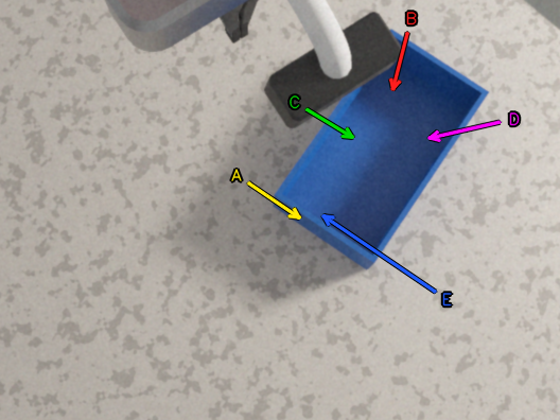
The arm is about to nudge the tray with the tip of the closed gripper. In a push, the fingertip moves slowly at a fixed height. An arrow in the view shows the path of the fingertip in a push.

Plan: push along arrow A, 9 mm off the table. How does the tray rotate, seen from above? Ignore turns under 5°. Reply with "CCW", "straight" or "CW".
CCW
